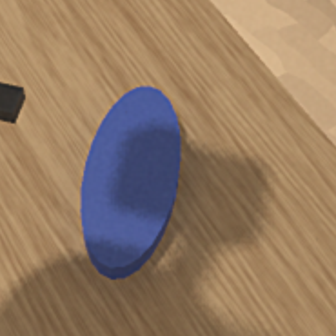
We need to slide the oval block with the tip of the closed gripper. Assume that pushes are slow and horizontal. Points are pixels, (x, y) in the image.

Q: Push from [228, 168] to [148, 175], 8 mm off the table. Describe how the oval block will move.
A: It slides along with almost no turn.

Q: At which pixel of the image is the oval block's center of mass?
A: [131, 177]

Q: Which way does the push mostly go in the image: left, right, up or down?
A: left
